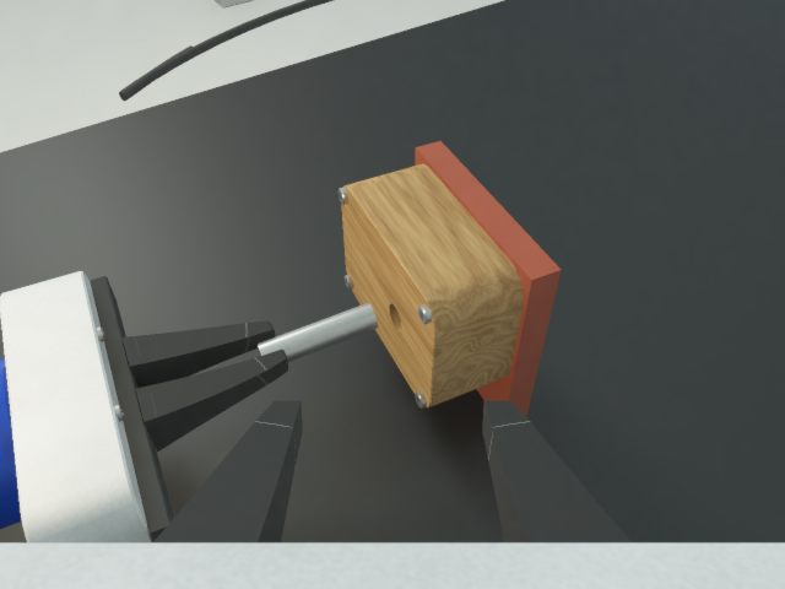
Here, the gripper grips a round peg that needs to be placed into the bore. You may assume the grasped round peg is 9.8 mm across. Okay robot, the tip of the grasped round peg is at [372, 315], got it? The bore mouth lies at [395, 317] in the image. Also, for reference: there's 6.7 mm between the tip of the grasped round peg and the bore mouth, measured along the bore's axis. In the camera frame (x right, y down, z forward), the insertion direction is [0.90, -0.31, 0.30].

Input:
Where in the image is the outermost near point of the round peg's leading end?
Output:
[375, 314]

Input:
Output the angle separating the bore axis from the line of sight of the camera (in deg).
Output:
73°

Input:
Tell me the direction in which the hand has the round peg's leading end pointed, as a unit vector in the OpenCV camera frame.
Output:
[0.92, -0.34, 0.20]

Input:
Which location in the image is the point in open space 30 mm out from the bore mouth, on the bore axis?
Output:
[316, 345]

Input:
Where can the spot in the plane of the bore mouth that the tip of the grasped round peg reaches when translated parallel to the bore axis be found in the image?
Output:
[389, 309]

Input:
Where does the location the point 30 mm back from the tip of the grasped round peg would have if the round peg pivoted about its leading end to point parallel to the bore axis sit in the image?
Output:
[293, 342]

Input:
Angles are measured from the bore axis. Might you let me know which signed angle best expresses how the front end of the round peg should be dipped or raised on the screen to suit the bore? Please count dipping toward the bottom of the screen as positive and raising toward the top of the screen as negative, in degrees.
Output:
+2°

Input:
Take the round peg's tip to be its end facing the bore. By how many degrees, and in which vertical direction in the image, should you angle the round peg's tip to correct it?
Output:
2° down

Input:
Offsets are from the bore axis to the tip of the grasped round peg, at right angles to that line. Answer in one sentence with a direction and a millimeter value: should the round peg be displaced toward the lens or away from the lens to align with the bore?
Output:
It should be displaced 3.3 mm toward the lens.

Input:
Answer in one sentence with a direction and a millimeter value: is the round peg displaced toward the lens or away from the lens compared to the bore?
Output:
It is displaced 3.3 mm away from the lens.

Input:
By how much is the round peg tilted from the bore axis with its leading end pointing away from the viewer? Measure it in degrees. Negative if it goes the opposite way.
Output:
-6

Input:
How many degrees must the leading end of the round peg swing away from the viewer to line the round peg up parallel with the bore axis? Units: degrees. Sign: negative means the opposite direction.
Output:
6
